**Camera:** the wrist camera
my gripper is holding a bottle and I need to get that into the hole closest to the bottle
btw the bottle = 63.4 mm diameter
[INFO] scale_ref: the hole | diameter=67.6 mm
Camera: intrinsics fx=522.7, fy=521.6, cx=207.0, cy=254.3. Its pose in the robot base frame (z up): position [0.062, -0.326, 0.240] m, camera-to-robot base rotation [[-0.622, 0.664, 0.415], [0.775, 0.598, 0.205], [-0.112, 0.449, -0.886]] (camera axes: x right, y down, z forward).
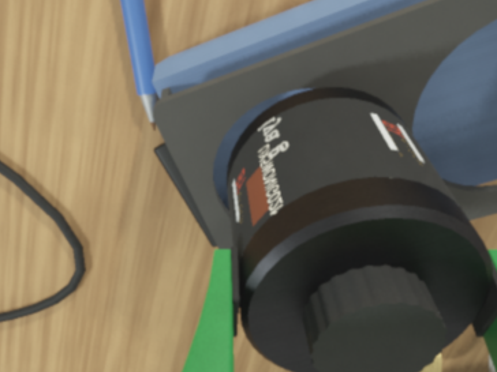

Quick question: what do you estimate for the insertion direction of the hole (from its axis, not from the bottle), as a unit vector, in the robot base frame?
[-0.14, -0.24, -0.96]
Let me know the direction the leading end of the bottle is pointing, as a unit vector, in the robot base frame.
[-0.11, -0.26, -0.96]
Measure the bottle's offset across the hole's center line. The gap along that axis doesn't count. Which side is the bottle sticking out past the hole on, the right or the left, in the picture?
right
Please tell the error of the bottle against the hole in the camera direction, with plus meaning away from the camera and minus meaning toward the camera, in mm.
-6.7 mm
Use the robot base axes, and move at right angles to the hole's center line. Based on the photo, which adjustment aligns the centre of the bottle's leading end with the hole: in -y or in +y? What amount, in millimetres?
+y, 2.7 mm
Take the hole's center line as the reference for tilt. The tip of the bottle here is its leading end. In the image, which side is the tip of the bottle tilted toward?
Left
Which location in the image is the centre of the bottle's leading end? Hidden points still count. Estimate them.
[317, 172]
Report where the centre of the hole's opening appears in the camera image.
[303, 174]
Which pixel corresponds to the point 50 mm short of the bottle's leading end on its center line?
[350, 269]
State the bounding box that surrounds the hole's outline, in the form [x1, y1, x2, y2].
[212, 88, 397, 243]
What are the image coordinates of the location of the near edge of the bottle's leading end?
[299, 95]
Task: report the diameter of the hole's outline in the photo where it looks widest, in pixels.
187 px
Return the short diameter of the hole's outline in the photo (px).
151 px
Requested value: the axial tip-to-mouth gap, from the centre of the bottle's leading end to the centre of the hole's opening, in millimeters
10.2 mm
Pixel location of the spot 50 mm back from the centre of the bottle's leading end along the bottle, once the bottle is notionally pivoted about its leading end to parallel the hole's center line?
[343, 272]
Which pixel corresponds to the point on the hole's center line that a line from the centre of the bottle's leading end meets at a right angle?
[307, 190]
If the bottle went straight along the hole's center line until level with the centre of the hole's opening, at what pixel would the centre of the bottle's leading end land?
[312, 156]
